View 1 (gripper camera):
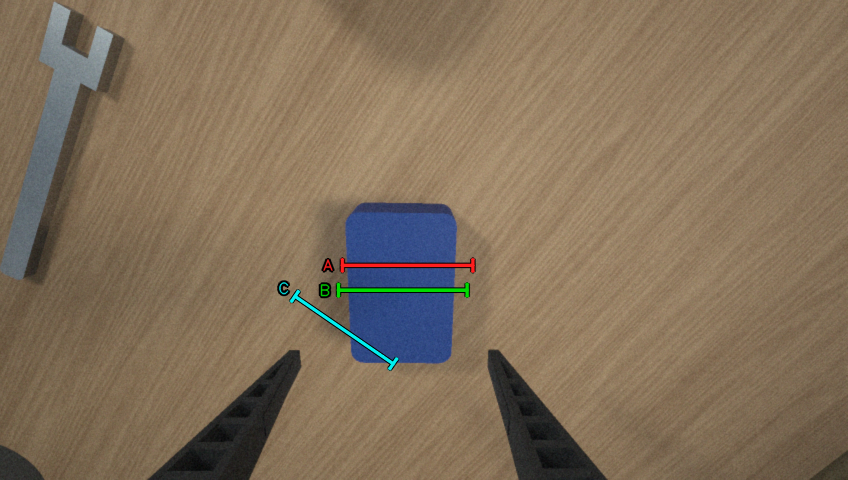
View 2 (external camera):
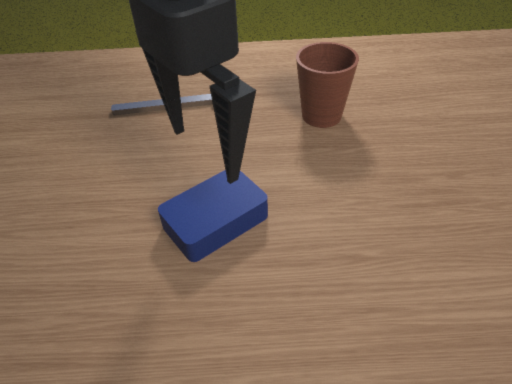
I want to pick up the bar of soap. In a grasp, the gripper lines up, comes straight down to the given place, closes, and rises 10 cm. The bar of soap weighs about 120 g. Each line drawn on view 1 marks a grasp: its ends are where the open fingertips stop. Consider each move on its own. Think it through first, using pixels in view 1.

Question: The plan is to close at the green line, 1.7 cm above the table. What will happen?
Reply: Open fingertips: (338, 290) and (467, 290)
Way in: clear.
The fingers overlap it by 1.1 cm from their tips.
Width at the pads: 5.9 cm
Once gripped, the pads press on it head-on.
Weight: about 120 g
Center of mass: (402, 283), 0.3 cm horizontally from the middle of where it's gripped
The pads can hold that.
Answer: It's held firmly, and lifts cleanly.

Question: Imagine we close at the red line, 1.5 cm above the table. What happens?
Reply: Open fingertips: (342, 265) and (472, 265)
Way in: clear.
The fingers overlap it by 1.2 cm from their tips.
Width at the pads: 5.9 cm
Once gripped, the pads press on it head-on.
Weight: about 120 g
Center of mass: (402, 283), 1.2 cm horizontally from the middle of where it's gripped
The pads can hold that.
Answer: It's held firmly, and lifts cleanly.
